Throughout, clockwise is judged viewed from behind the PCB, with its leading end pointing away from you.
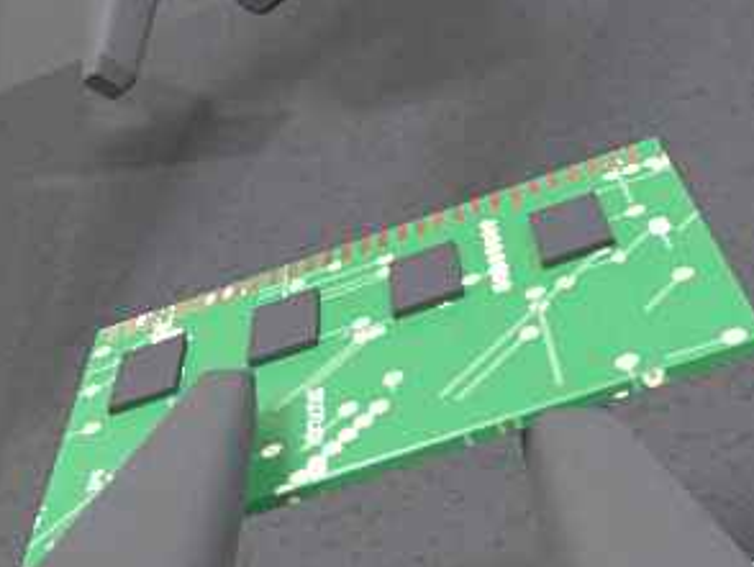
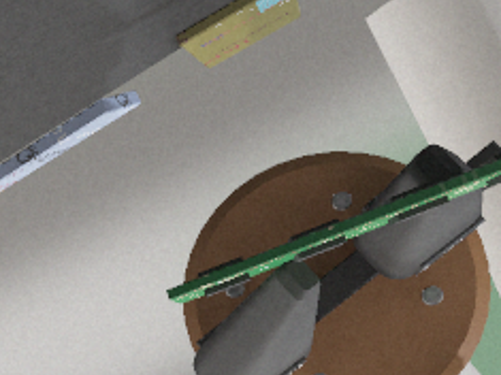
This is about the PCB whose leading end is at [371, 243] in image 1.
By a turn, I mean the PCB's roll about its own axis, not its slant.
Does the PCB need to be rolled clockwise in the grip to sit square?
Yes
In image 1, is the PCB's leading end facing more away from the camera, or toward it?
Away
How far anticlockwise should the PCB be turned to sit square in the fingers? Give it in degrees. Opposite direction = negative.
-19
